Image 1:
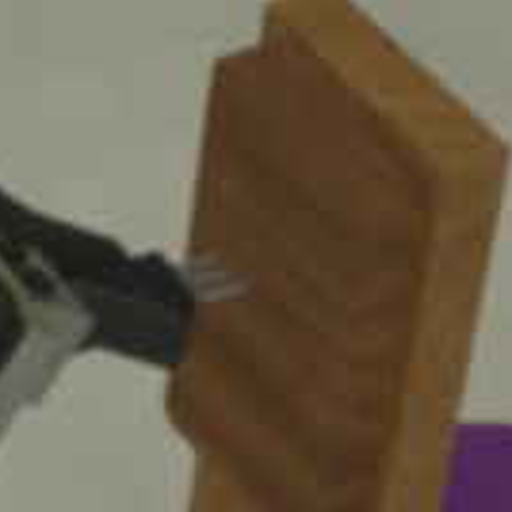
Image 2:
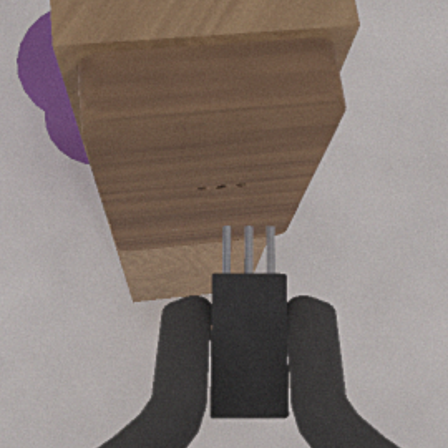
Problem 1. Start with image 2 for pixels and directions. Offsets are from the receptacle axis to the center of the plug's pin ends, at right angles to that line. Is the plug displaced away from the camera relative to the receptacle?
No
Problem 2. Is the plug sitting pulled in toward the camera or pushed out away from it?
Pulled in toward the camera, 12.7 mm.
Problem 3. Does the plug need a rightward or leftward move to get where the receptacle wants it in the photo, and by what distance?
Leftward, 3.7 mm
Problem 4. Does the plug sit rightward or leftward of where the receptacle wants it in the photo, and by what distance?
Rightward, 3.7 mm
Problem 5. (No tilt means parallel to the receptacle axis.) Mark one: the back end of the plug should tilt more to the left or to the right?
right
